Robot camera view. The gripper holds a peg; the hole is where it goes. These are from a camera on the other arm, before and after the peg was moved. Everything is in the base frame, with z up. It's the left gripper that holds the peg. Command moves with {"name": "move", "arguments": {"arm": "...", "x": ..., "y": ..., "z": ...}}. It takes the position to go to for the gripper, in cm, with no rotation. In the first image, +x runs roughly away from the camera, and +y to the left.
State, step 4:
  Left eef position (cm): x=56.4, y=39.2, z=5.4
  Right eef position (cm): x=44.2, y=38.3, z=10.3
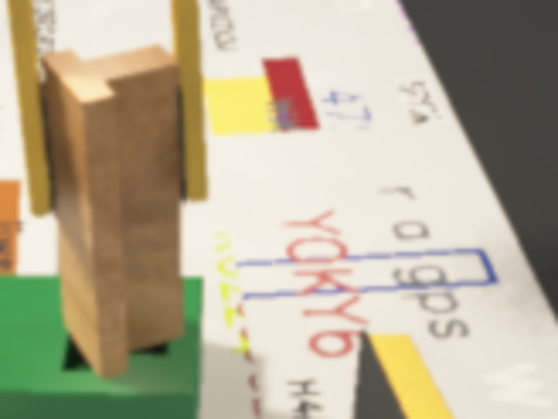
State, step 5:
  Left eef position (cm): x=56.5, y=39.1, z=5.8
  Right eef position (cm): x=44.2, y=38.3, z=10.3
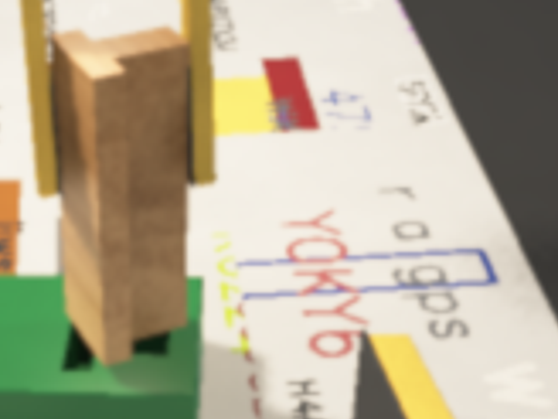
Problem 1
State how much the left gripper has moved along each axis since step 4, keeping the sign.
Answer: x=0.1, y=-0.1, z=0.4
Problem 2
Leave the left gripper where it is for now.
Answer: {"name": "move", "arguments": {"arm": "left", "x": 56.5, "y": 39.1, "z": 5.8}}
